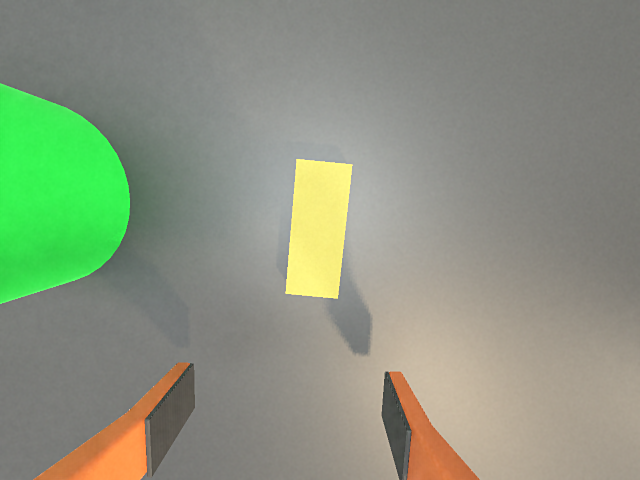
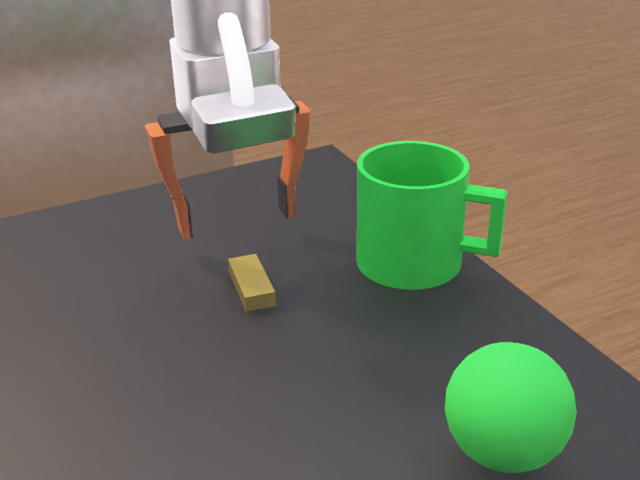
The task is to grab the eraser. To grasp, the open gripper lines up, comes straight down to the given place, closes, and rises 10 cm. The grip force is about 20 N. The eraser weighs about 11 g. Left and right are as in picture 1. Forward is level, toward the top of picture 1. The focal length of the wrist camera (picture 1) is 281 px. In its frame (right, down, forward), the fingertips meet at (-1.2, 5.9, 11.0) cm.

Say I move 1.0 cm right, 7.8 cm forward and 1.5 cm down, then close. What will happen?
It's held firmly, and lifts cleanly.
